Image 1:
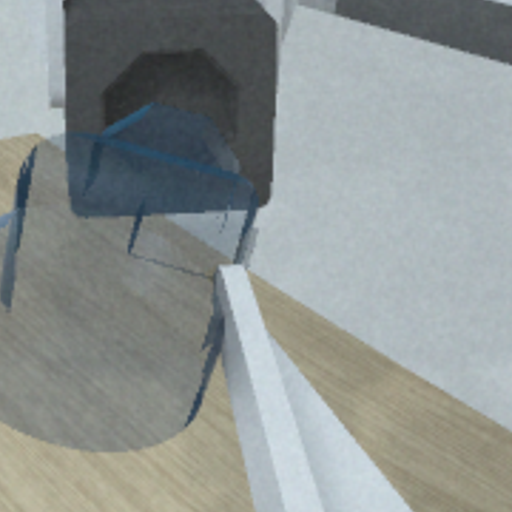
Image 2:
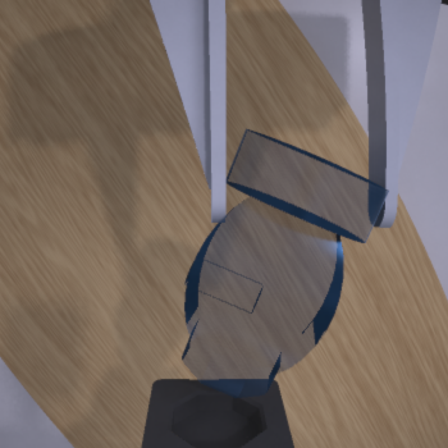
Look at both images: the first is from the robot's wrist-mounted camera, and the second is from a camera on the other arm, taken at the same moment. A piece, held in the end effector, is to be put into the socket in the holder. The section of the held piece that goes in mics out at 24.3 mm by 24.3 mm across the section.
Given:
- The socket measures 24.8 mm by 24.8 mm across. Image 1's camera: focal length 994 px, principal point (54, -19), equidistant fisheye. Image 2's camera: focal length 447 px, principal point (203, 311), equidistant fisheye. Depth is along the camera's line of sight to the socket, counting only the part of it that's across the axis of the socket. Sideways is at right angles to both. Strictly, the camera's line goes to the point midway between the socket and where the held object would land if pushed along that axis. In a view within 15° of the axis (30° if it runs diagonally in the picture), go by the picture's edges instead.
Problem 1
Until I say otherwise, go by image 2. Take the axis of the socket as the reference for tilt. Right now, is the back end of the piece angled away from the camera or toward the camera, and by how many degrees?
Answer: Away from the camera, 2 degrees

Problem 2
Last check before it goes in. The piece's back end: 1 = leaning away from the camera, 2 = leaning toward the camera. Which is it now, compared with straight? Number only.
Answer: 1

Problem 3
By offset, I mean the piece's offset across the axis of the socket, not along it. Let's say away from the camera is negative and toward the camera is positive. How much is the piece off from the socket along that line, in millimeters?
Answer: -5.1 mm

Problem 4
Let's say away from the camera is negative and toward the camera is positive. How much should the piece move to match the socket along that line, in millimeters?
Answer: +5.1 mm

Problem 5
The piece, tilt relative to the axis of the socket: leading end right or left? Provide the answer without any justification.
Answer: left
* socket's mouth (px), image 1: (172, 119)
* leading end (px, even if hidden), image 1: (169, 169)
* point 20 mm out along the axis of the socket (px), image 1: (189, 159)
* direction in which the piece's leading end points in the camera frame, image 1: [0.33, -0.22, 0.92]
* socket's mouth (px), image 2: (216, 416)
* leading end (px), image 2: (225, 370)
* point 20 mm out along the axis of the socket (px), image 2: (218, 354)
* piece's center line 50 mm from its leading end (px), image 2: (301, 198)
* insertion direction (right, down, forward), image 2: [0.00, 0.91, 0.41]
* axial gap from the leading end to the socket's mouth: 12.1 mm
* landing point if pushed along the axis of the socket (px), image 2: (224, 406)
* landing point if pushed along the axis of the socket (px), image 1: (160, 144)

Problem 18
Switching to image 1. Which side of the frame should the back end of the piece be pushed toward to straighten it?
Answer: Right

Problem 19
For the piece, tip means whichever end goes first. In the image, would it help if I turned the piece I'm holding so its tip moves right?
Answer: No
